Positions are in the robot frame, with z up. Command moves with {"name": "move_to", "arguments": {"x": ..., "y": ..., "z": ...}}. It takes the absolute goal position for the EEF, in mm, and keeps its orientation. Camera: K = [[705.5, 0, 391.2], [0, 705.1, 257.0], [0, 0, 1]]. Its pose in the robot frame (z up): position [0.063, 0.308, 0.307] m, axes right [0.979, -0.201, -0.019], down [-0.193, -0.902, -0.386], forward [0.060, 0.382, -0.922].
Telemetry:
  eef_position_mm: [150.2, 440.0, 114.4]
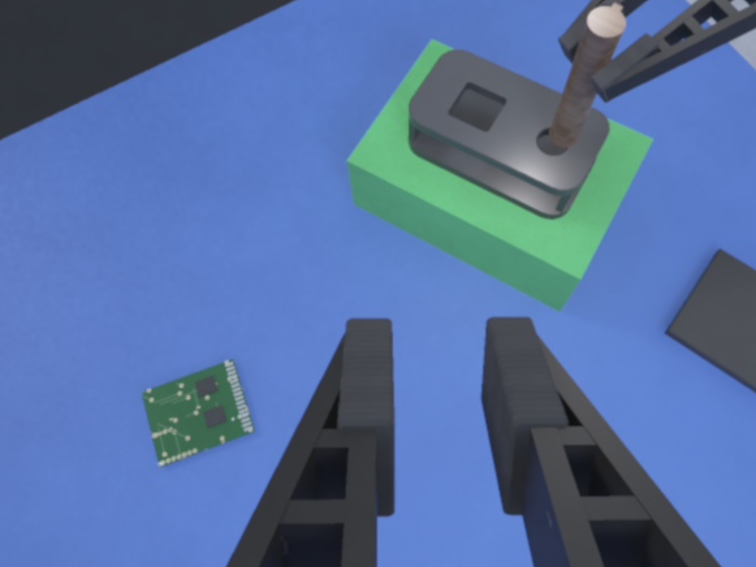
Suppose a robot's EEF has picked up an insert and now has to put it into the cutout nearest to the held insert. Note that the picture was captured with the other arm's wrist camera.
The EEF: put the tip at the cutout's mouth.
{"name": "move_to", "arguments": {"x": 146.4, "y": 440.0, "z": 110.6}}
